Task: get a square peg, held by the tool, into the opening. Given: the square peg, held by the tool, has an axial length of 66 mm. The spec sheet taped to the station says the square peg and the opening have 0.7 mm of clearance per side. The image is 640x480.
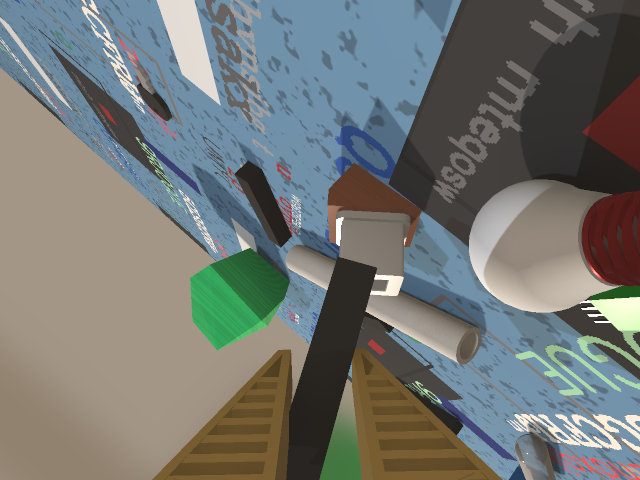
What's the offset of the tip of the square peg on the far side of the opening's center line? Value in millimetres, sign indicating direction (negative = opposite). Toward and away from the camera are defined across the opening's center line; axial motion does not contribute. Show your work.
Tip at (356, 268), opening at (369, 284)
Gap along the axis ≈ 9.8 mm
Pushed straight in, it lands at (358, 235)
Its miss has a component of 48.4 px toward the camera
Scale that way ≈ 1.17 px/mm
Offset = 48.4 / 1.17 = 41.4 mm
So: -41.4
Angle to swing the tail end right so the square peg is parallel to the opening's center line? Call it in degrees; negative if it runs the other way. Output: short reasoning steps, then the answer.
Tip at (356, 268)
30 mm back along its center line: (323, 381)
If it were straight, that would be at (350, 386)
The difference has a component of 26.9 px left
At about 4.19 px/mm, that's 26.9 / 4.19 = 6.4 mm
Its tail end leans asin(6.4 / 30) = 12° that way, so its tip points right
So: 12
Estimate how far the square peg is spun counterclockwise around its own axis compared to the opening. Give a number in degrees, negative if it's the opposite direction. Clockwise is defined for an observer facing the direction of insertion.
-2
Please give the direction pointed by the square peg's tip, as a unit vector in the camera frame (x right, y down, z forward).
[0.29, -0.88, 0.38]
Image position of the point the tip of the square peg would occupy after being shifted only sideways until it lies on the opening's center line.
(368, 312)
